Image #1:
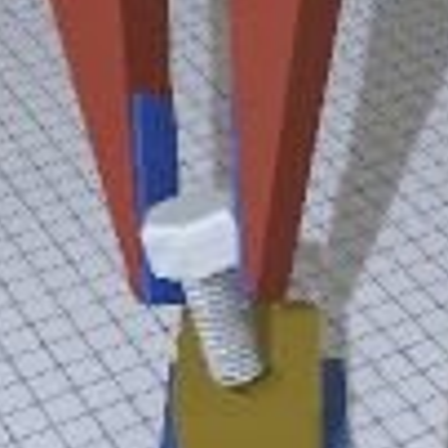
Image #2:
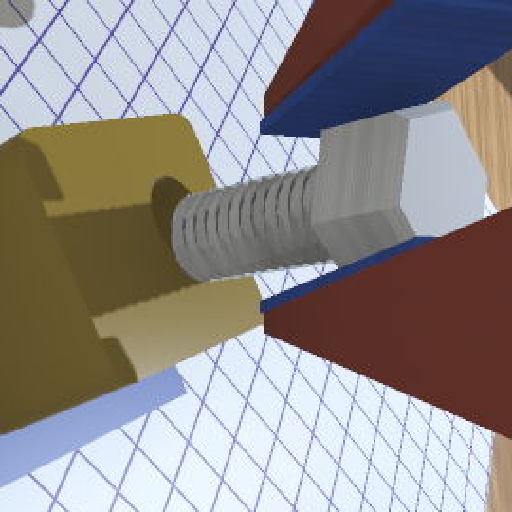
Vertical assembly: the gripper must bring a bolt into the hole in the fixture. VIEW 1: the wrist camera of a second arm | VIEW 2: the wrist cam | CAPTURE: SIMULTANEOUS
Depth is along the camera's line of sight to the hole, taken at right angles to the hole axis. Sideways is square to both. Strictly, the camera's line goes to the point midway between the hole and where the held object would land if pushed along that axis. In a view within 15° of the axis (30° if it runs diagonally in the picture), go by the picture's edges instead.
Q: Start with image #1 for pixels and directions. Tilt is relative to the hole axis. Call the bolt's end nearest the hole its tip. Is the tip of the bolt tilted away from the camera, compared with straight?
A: No

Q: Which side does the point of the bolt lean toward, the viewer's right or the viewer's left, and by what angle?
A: The viewer's right, 10.6°

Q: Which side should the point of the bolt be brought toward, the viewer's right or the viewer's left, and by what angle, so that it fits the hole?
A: The viewer's left, 10.6°

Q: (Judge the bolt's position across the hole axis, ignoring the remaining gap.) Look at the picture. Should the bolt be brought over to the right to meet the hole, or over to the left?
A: right

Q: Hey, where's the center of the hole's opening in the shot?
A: (254, 377)

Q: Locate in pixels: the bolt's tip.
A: (238, 370)

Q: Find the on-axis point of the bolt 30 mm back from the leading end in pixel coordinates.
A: (197, 241)

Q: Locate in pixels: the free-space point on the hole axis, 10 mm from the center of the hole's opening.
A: (250, 340)

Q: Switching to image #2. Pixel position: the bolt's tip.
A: (199, 238)

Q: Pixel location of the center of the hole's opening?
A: (180, 219)

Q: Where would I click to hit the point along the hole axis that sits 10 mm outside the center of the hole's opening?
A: (240, 189)

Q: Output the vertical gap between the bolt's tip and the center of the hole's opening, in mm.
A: 1.7 mm

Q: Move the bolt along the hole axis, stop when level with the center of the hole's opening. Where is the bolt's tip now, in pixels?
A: (189, 243)

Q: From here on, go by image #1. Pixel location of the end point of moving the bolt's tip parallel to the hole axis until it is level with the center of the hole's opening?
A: (239, 376)
